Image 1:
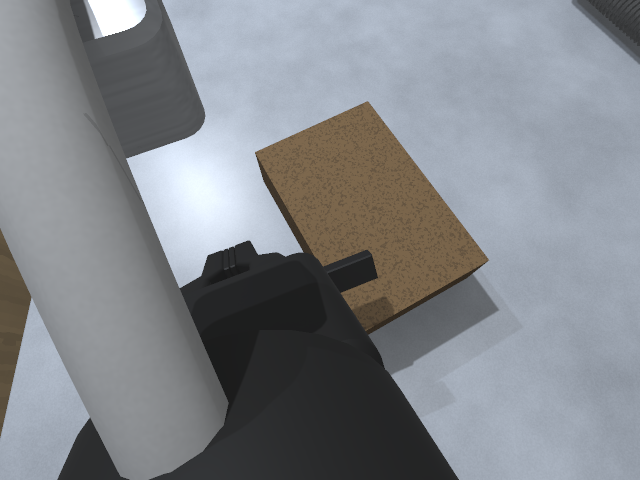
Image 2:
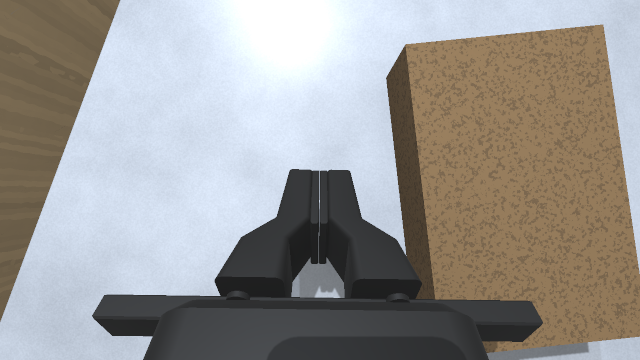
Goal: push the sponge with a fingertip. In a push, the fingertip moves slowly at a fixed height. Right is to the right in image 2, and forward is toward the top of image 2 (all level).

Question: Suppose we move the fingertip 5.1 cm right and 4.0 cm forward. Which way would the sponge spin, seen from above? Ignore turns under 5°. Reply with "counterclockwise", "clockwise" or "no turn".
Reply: clockwise

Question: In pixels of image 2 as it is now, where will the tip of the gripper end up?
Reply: (457, 84)

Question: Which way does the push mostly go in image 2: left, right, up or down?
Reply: right

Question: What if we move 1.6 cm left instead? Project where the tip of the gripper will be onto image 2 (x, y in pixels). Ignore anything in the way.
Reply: (274, 192)
